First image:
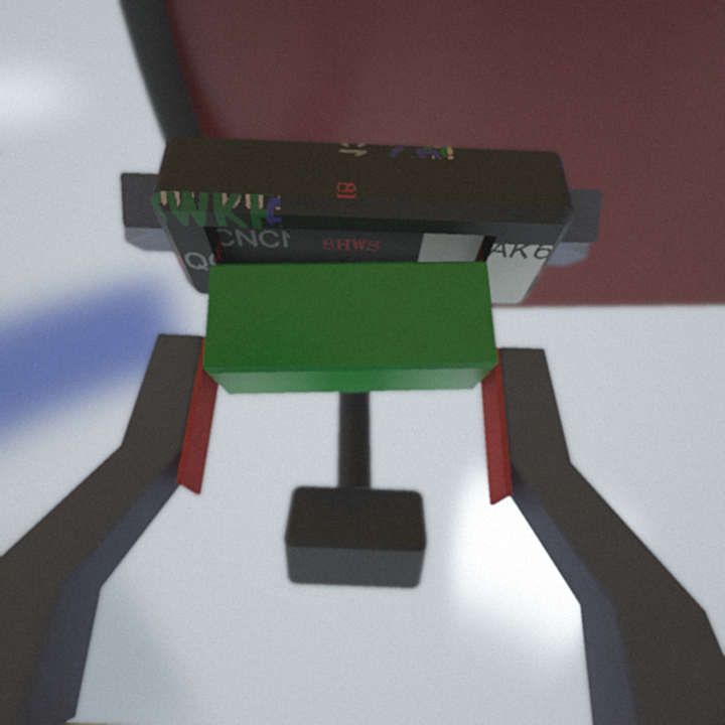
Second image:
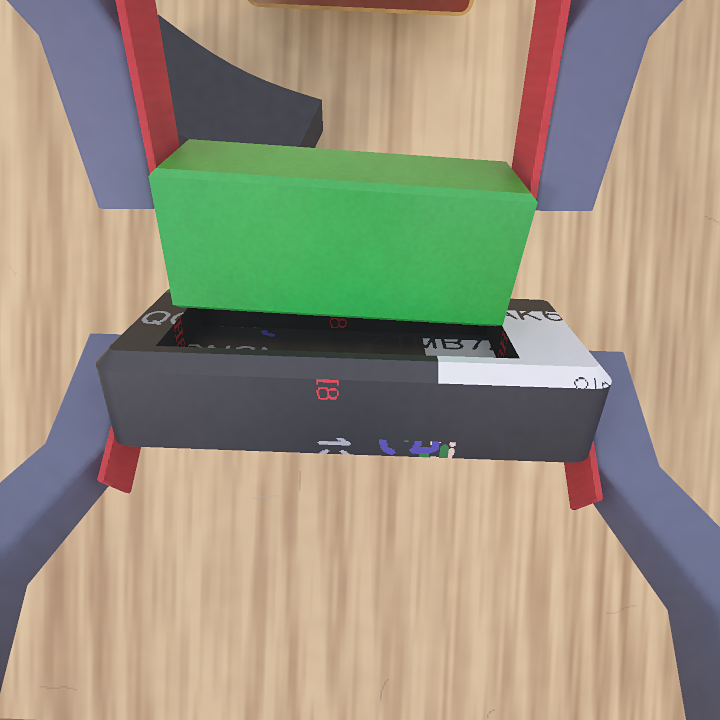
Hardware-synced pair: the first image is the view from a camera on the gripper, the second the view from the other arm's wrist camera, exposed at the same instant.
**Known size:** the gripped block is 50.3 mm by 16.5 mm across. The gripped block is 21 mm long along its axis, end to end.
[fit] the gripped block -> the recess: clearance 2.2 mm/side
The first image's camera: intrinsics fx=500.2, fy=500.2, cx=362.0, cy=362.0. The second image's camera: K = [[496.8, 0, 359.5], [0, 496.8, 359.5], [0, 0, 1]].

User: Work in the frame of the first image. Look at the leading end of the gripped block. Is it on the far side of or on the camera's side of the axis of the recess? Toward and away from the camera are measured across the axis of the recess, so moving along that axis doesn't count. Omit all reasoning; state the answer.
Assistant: Camera's side
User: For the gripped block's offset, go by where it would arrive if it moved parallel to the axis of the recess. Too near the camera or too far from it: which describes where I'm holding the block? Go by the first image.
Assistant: Too near the camera.
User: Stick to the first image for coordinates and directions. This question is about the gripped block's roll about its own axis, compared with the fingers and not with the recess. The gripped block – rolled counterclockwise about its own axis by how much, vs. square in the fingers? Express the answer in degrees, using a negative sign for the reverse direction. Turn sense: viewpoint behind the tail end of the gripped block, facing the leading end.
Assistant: 0
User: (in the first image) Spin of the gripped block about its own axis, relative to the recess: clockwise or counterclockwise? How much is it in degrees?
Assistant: 1° counterclockwise
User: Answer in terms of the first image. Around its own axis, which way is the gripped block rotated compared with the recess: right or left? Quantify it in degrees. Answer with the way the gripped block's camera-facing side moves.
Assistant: 1° left
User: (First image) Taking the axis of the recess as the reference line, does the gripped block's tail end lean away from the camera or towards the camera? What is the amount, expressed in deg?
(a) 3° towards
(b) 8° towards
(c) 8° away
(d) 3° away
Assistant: c
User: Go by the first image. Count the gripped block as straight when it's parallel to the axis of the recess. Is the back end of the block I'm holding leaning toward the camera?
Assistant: No.
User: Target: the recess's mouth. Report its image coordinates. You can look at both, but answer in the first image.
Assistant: (350, 265)
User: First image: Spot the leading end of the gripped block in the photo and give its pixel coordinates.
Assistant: (349, 281)
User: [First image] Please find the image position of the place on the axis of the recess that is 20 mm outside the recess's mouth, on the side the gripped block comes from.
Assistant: (348, 352)
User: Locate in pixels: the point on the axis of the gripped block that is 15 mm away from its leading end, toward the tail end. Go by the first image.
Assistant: (351, 353)
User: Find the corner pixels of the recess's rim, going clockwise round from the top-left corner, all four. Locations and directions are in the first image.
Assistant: (202, 225), (497, 236), (471, 298), (226, 290)
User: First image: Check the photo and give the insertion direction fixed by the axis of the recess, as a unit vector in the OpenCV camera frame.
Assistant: [0.01, -0.90, 0.44]
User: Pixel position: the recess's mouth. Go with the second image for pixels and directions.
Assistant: (341, 323)
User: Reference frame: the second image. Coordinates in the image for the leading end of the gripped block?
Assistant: (341, 293)
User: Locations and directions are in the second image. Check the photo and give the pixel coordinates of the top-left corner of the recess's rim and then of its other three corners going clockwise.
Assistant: (198, 295), (491, 305), (520, 358), (155, 345)
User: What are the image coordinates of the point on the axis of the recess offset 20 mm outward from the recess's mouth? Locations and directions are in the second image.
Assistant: (342, 201)
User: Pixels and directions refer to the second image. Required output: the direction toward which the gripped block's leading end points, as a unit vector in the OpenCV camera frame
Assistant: [-0.06, 0.80, 0.60]
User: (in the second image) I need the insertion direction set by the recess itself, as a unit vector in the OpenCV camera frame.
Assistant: [-0.03, 0.88, 0.48]
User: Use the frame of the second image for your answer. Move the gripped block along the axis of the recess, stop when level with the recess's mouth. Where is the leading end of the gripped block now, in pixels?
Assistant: (341, 319)
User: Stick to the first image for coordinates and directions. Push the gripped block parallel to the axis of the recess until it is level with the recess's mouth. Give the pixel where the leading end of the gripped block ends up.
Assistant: (350, 261)
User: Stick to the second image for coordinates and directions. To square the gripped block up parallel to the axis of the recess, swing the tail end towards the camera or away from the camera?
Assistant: Away
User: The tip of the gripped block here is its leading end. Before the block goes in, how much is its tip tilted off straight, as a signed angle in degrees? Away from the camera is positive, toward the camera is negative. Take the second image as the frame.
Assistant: +9°
